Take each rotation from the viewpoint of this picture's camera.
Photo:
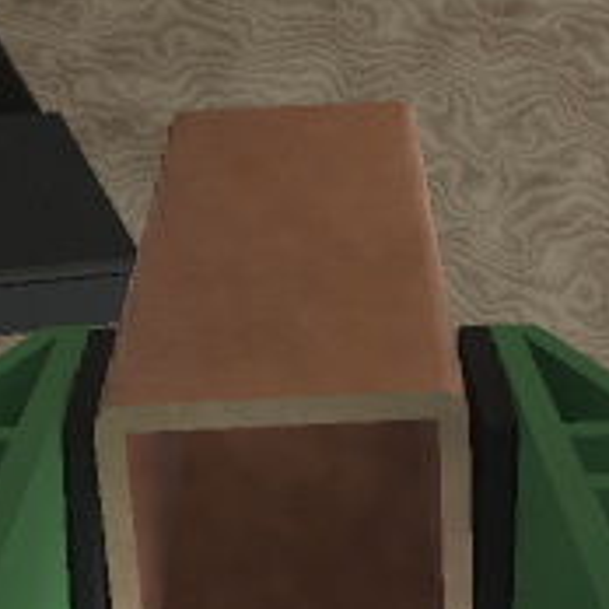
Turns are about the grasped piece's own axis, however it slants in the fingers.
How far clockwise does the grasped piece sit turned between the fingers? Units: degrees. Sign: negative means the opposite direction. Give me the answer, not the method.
-2.9
